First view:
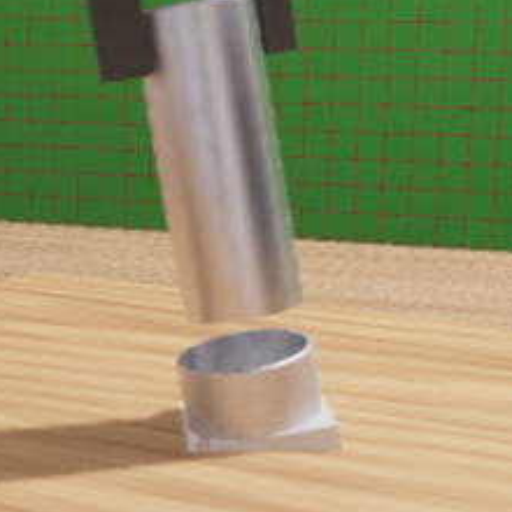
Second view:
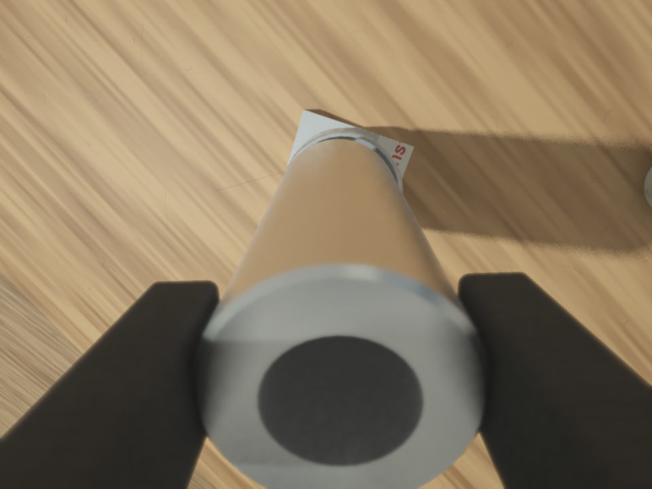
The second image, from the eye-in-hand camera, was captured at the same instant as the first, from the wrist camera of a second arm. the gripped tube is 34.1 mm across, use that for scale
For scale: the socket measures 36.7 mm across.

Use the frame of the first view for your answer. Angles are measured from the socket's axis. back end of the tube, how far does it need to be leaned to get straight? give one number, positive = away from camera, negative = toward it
-4°
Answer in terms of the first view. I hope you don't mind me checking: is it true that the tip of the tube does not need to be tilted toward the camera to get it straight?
Yes
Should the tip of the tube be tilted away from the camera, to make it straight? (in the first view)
Yes
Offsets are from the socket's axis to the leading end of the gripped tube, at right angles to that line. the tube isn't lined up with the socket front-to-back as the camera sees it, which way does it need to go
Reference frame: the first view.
back, away from the camera
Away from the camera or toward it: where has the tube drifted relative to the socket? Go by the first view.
Toward it
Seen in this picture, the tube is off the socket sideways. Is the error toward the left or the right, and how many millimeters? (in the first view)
Toward the right, 2 mm
